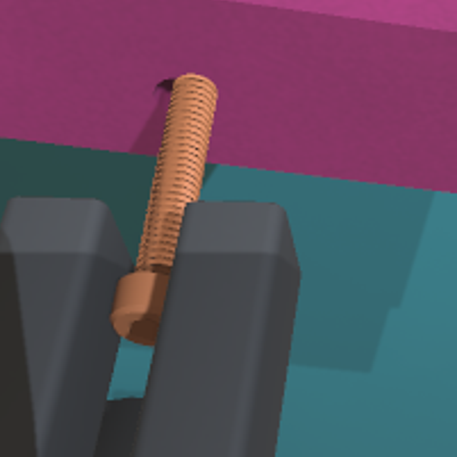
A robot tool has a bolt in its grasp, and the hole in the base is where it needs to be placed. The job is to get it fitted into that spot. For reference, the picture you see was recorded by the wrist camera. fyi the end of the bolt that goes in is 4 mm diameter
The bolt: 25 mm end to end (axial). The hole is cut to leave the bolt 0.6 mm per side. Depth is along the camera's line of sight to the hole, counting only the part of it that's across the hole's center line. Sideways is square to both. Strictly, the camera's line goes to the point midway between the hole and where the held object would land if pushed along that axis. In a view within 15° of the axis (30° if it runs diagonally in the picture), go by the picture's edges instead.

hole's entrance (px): x=182, y=98
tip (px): x=195, y=87
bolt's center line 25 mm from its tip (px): x=149, y=328
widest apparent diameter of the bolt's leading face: 45 px
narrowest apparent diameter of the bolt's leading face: 27 px
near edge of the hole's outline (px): x=186, y=79
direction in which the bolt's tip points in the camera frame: [0.01, -0.86, 0.51]
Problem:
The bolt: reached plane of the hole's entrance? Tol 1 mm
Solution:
yes
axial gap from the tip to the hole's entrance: 0.8 mm
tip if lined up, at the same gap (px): x=180, y=104
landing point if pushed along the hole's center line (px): x=197, y=81
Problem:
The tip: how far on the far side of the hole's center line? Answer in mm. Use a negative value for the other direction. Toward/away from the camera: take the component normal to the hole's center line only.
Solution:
-2.7
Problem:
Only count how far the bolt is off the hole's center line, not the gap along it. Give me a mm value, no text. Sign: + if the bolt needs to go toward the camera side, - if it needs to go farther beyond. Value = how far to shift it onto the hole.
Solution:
-2.7
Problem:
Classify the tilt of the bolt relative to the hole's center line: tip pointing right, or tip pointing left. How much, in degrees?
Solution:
left, 2 degrees
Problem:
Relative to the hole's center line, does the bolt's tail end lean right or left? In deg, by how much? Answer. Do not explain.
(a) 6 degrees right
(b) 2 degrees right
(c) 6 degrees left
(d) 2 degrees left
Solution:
b
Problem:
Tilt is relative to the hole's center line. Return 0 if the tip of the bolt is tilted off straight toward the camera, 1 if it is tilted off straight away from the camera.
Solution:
0
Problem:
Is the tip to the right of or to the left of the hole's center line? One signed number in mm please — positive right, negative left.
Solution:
0.9
